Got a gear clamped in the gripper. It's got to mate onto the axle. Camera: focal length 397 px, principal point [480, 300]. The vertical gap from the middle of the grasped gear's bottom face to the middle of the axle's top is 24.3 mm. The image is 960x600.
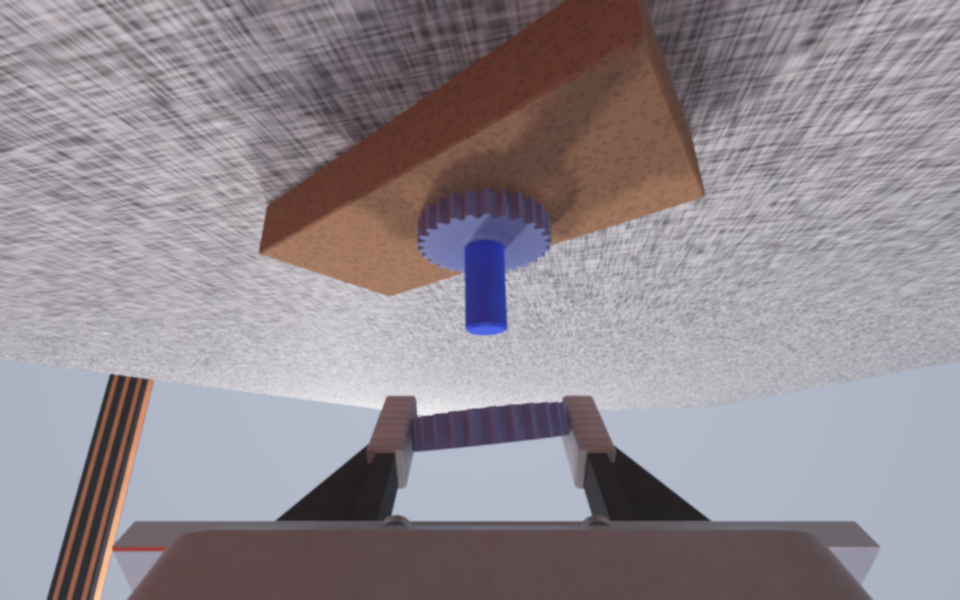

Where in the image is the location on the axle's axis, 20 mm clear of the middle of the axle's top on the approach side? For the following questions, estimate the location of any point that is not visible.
[487, 396]

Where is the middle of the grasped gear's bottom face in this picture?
[488, 411]

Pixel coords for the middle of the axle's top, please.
[486, 331]

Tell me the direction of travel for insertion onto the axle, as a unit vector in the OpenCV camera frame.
[-0.02, -0.95, 0.32]

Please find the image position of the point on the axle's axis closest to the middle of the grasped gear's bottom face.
[488, 411]

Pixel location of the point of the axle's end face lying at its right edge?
[504, 330]

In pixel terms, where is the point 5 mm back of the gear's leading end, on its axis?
[489, 429]

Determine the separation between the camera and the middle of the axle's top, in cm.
12.4 cm

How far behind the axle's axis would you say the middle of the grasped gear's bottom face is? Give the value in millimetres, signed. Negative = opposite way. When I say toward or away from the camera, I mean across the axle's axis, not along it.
0.0

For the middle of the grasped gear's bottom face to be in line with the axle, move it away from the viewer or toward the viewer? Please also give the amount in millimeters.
0.0 mm

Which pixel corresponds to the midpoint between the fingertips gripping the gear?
[489, 413]

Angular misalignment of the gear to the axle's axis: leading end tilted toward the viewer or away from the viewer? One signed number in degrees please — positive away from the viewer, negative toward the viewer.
0

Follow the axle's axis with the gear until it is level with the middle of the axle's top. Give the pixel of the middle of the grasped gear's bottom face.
[486, 331]

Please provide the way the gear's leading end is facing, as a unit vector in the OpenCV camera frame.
[-0.10, -0.94, 0.33]

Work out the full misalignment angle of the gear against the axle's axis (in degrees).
5°
